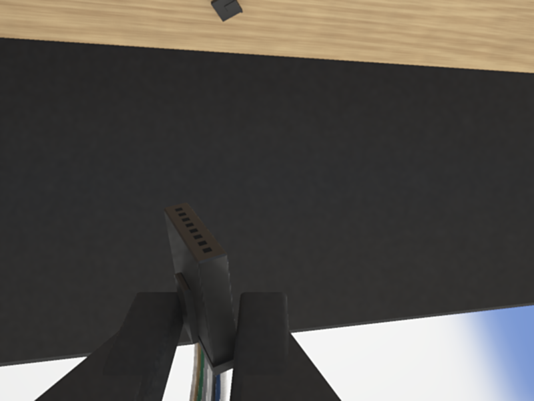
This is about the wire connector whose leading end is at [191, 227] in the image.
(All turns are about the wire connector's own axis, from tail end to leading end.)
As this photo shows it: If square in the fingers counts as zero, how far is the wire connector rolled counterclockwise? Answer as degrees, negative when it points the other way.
27
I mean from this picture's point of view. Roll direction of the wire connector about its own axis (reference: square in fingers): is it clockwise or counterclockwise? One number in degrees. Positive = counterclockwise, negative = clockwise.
27
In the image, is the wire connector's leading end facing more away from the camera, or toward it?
toward
